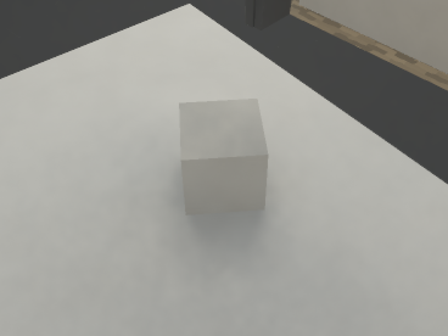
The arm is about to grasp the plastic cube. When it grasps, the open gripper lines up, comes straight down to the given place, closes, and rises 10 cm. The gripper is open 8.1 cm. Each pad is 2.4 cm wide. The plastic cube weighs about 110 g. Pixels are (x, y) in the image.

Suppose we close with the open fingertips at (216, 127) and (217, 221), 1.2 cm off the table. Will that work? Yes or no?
Yes
